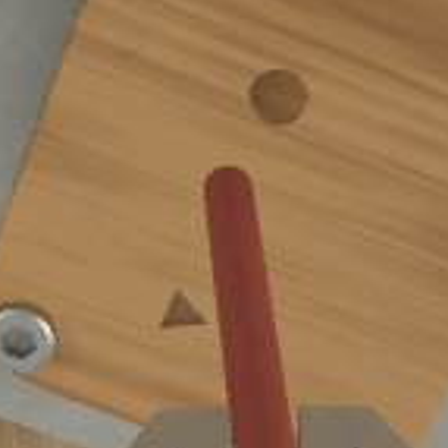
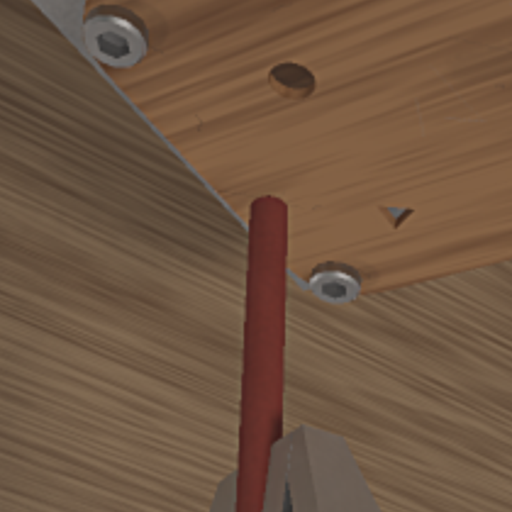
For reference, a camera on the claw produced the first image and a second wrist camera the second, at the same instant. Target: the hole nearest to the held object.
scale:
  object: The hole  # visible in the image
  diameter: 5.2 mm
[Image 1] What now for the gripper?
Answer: Tilt the held object's back end 7° to the left and 3° toward the viewer, pivoting on its leading end. Move the held object 3.5 mm to the right and 2.3 mm toward the viewer. Then guide it straight in.
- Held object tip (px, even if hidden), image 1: x=227, y=184
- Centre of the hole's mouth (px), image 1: x=278, y=97
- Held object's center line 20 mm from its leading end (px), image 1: x=246, y=320
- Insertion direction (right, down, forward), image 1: [0.09, -0.52, 0.85]
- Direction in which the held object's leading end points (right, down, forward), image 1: [-0.03, -0.58, 0.82]
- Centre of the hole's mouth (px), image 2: x=292, y=81
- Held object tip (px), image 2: x=269, y=205
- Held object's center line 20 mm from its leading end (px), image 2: x=263, y=360
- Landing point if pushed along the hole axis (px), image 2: x=287, y=109
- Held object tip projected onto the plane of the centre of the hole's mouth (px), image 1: x=235, y=118

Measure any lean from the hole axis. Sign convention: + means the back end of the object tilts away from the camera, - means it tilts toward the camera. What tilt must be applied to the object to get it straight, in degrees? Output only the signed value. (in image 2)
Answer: +4

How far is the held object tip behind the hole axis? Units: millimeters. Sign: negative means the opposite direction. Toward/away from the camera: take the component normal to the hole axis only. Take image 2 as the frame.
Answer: 4.2

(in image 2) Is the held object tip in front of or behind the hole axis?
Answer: Behind
